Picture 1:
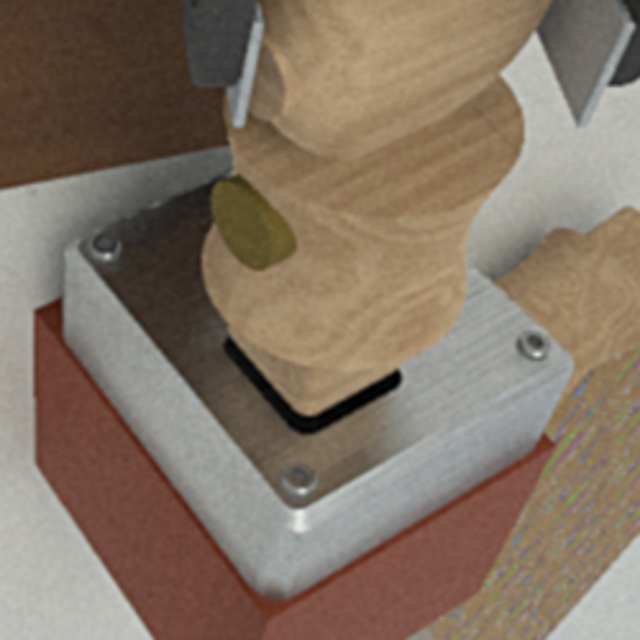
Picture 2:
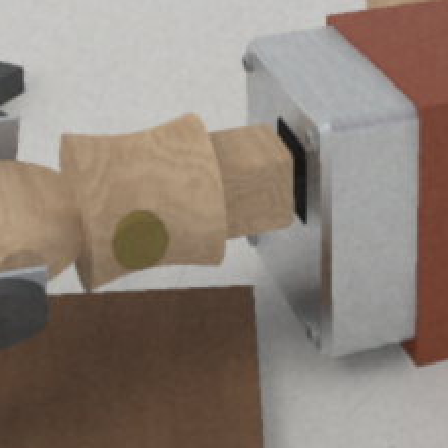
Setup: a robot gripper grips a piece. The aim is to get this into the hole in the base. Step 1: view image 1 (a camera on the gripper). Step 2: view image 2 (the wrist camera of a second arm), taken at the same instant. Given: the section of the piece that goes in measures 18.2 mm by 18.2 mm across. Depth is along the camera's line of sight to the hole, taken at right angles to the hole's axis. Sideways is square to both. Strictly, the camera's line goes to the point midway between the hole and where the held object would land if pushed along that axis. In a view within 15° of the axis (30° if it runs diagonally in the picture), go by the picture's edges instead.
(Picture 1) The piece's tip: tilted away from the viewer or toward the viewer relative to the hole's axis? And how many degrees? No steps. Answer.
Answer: 0°
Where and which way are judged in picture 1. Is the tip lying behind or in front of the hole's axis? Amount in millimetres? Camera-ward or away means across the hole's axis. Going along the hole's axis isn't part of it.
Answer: 0.3 mm behind
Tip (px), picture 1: (312, 347)
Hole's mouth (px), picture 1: (311, 361)
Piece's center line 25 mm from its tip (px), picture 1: (342, 228)
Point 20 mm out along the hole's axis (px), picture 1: (335, 270)
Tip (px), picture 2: (280, 173)
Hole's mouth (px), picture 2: (292, 169)
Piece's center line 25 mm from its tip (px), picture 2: (169, 194)
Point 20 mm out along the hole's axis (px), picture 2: (204, 185)
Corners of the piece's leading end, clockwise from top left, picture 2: (266, 121), (293, 155), (294, 227), (268, 191)
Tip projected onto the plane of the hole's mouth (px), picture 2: (292, 171)
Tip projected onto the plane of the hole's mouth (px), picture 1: (309, 358)
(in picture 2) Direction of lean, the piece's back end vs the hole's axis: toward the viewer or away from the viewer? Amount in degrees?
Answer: 0°
